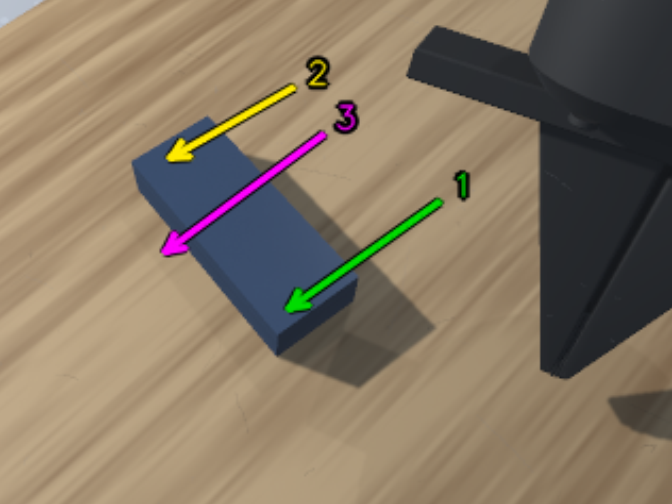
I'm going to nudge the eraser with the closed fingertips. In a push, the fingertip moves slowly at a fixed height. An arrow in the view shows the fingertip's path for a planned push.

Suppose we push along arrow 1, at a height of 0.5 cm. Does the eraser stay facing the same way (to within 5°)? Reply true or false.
false
